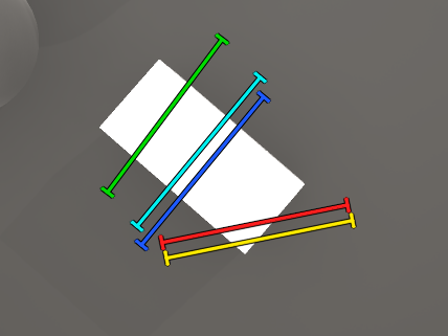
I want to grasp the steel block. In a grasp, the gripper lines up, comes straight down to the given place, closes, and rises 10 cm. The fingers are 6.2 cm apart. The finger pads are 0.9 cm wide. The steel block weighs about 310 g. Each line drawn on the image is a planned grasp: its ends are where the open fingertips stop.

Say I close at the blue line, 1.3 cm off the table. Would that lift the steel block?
Yes
